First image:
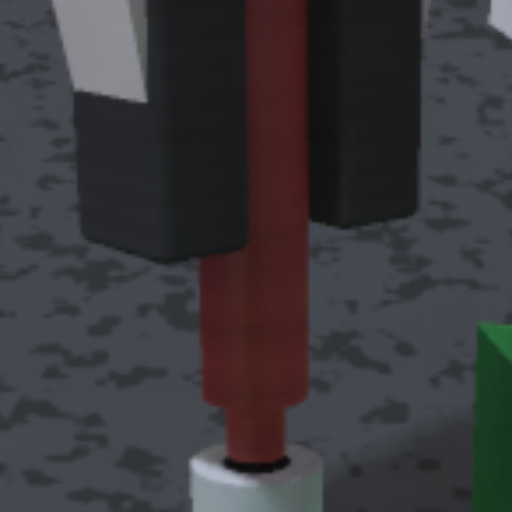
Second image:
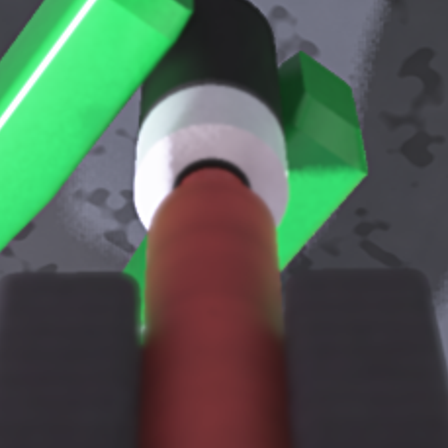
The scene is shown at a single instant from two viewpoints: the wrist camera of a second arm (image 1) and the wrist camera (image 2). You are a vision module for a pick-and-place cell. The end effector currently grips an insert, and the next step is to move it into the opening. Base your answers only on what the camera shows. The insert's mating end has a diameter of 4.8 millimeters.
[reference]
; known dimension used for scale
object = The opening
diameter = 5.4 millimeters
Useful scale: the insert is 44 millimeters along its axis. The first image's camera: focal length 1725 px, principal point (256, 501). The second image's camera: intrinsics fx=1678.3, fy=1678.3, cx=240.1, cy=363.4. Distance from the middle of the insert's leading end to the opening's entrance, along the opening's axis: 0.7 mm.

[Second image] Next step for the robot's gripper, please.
It's lined up and straight, so guide it straight in.
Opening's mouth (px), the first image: (256, 462)
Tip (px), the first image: (256, 453)
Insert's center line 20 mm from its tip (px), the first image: (252, 199)
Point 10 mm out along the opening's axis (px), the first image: (254, 339)
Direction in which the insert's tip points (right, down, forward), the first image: [0.02, 0.93, 0.37]
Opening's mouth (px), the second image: (211, 193)
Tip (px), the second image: (211, 198)
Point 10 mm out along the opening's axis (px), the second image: (212, 270)
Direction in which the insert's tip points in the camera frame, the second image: [-0.02, -0.57, 0.82]
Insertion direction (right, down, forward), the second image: [-0.02, -0.57, 0.82]
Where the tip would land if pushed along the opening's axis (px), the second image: (211, 193)
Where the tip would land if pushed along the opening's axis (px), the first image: (256, 462)
